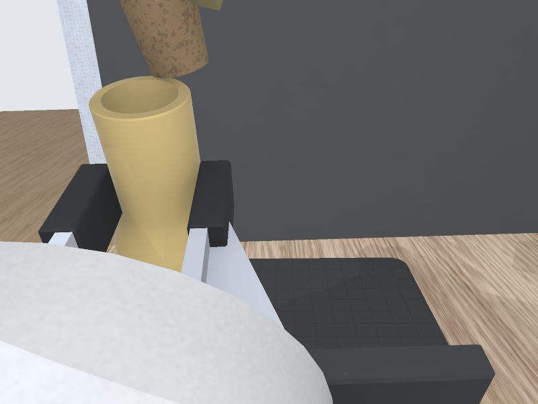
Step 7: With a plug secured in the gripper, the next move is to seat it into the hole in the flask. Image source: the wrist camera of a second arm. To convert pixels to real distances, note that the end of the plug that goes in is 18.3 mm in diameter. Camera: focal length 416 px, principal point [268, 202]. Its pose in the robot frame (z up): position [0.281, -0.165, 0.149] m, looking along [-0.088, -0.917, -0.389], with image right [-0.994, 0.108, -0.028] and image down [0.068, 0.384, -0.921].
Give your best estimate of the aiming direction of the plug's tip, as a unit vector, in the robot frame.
[-0.18, -0.22, -0.96]

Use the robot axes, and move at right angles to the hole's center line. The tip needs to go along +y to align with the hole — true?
yes

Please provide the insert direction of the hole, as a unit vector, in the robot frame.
[-0.02, -0.29, -0.96]

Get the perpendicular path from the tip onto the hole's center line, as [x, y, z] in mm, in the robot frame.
[9.4, 12.6, -4.0]

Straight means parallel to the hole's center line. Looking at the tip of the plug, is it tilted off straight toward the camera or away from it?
Toward

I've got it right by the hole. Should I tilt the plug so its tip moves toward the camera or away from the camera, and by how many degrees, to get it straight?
Tip away from the camera, 5.6°

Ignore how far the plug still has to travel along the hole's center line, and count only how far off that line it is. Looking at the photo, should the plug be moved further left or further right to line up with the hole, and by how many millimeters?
Further left, 11 mm

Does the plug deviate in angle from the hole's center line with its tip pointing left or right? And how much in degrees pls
8.8° right

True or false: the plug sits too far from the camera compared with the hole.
True
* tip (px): [180, 66]
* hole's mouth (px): [140, 95]
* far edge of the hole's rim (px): [139, 80]
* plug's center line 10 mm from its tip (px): [168, 28]
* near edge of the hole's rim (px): [141, 112]
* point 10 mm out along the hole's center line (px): [131, 55]
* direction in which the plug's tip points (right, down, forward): [0.18, 0.79, 0.59]
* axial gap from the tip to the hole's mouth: 2 mm
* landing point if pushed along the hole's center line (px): [181, 72]
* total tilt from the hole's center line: 10.4°
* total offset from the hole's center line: 16 mm
